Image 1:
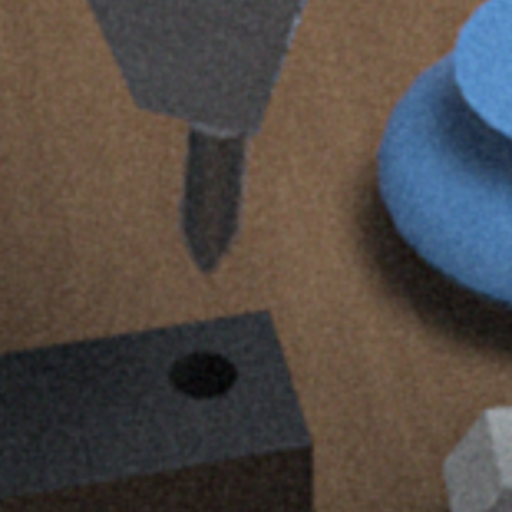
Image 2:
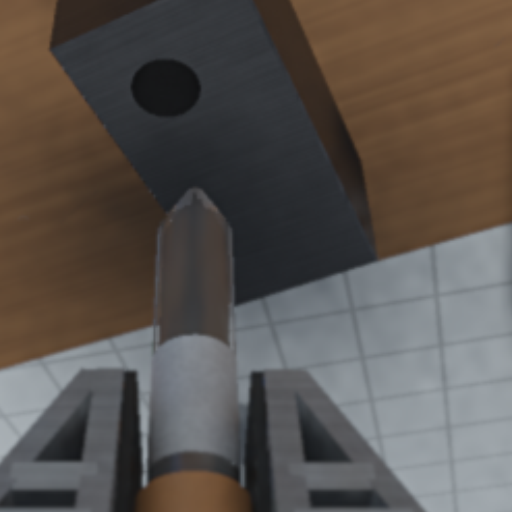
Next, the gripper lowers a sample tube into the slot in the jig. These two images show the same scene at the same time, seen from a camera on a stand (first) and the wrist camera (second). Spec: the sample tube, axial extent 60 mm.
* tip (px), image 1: (206, 271)
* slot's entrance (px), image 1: (202, 375)
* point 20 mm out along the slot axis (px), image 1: (197, 276)
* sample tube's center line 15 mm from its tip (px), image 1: (212, 192)
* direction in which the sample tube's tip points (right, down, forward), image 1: [-0.14, 0.62, 0.77]
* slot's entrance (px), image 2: (165, 88)
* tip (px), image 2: (195, 195)
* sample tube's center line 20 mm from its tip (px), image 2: (194, 303)
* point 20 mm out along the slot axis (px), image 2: (163, 181)
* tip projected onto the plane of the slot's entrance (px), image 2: (194, 74)
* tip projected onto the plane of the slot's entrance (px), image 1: (212, 397)

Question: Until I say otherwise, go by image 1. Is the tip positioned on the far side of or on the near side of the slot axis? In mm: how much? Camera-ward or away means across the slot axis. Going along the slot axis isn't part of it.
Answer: 4.8 mm to the near side

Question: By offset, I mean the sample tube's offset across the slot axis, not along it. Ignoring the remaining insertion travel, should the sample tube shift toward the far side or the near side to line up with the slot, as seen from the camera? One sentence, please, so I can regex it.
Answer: It should shift toward the far side.

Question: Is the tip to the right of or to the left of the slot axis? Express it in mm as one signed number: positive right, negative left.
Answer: 1.2

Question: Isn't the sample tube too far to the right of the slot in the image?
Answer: Yes

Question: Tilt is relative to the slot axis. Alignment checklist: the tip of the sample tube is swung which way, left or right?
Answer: left

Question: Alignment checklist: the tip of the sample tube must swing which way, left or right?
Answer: right
